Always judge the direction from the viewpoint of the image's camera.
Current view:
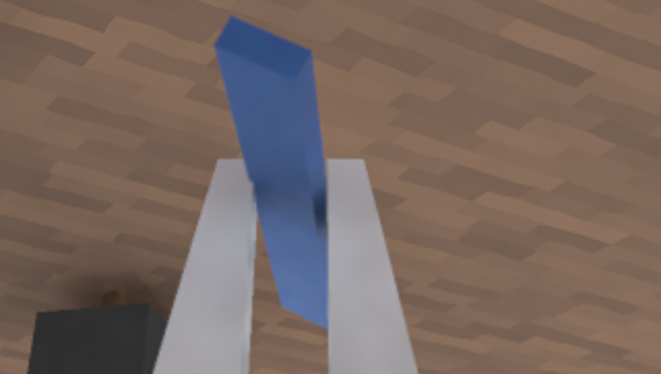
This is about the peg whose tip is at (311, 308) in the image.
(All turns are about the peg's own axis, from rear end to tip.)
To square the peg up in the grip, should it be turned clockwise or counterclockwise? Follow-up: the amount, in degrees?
26.6 deg counterclockwise
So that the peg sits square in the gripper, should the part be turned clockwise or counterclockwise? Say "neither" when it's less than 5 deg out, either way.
Counterclockwise
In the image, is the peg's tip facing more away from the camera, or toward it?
Away
